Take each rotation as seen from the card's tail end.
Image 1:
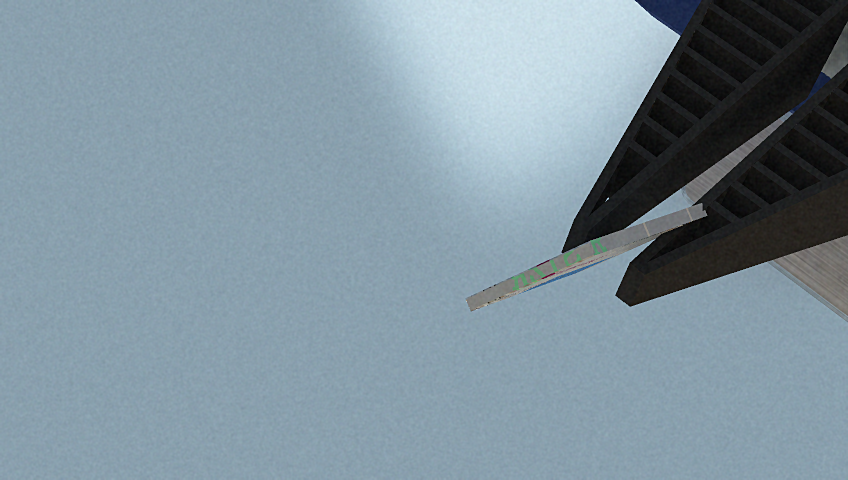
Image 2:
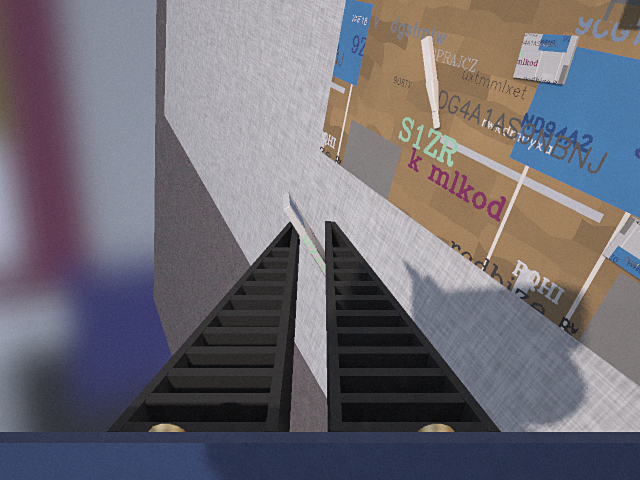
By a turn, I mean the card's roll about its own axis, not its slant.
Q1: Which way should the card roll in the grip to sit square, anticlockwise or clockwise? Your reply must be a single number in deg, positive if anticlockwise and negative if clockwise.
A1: -31

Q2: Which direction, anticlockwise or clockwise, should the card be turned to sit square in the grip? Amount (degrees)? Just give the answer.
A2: clockwise, 31°
